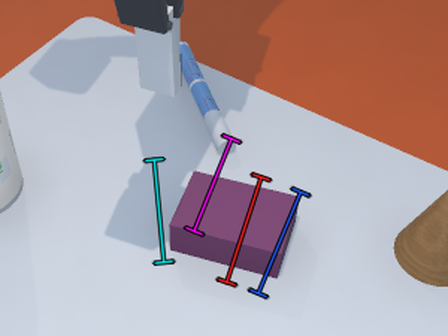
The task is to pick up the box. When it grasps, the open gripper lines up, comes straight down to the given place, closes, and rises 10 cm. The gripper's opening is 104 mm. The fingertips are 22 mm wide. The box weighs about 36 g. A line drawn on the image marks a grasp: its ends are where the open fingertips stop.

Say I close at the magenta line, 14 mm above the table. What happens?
A finger hits the box on the way in.
